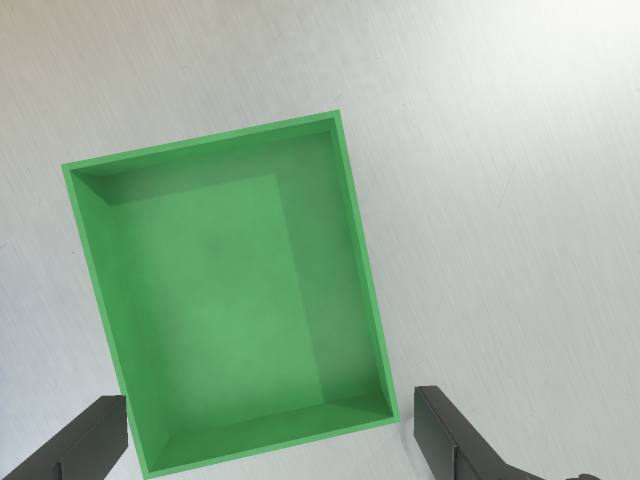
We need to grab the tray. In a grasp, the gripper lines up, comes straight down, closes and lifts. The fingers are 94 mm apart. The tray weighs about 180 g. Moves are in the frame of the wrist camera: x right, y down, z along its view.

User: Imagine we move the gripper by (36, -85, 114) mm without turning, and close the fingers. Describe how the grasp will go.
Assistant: It's held firmly, and lifts cleanly.

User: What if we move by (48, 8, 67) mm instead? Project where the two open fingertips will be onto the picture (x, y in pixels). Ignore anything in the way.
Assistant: (291, 371) and (473, 366)

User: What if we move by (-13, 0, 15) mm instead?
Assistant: (113, 400) and (368, 392)

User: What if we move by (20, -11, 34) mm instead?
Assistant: (218, 353) and (440, 348)

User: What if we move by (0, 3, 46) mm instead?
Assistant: (181, 375) and (388, 369)

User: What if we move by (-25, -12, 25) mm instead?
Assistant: (97, 358) and (336, 352)

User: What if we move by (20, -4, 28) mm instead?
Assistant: (213, 376) and (444, 369)

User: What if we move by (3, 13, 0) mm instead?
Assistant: (137, 460) and (422, 449)
